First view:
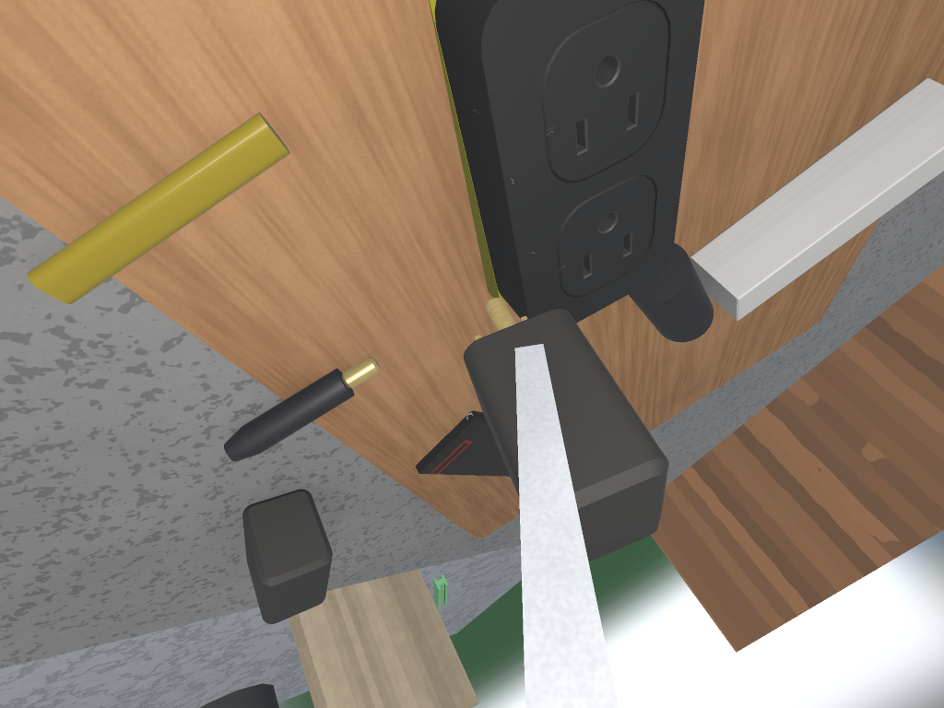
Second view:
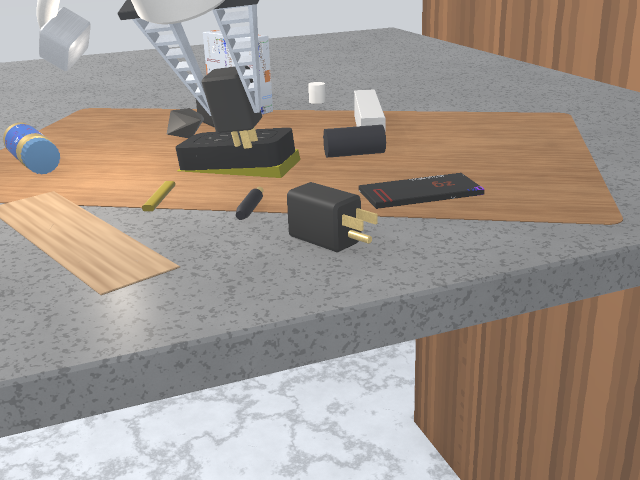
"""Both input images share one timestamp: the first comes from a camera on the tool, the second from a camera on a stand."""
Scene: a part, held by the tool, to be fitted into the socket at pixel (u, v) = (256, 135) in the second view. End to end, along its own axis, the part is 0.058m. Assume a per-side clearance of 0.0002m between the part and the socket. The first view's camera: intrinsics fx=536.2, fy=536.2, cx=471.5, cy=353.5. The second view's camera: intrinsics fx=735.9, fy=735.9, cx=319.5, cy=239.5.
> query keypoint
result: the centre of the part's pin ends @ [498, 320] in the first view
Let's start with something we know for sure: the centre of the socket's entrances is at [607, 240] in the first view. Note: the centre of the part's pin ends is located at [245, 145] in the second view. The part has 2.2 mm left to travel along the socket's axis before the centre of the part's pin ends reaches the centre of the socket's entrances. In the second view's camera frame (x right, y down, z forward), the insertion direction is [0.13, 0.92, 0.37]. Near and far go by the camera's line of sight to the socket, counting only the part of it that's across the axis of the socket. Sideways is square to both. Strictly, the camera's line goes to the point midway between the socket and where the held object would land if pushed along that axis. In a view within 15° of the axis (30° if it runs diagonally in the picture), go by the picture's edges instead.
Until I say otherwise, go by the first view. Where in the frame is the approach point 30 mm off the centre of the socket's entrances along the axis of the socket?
[689, 311]
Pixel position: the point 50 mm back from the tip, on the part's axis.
[589, 491]
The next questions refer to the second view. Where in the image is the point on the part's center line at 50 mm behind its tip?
[227, 81]
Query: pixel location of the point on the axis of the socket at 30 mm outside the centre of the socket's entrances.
[250, 98]
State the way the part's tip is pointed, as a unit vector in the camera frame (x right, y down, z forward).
[0.20, 0.85, 0.48]
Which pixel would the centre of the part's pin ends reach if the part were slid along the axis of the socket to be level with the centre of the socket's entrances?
[245, 147]
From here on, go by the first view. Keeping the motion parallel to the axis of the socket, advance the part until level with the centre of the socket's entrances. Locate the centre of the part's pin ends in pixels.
[494, 314]
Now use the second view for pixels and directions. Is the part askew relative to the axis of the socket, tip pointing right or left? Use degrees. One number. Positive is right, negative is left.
5
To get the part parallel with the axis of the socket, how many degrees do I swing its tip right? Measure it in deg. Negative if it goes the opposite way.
-5
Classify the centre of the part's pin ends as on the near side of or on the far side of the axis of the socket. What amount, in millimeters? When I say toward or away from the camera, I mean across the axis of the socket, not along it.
near side, 33 mm
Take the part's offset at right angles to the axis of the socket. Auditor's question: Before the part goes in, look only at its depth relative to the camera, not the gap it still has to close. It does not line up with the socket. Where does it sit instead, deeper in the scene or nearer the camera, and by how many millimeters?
Nearer the camera, 33 mm
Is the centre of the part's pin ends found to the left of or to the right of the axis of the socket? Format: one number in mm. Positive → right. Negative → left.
-10
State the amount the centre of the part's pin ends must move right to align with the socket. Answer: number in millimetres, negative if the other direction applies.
10
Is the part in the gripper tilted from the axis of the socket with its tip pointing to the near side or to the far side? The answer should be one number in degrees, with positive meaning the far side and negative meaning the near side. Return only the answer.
7
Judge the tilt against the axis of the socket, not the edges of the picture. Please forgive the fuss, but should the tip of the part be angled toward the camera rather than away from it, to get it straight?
Yes
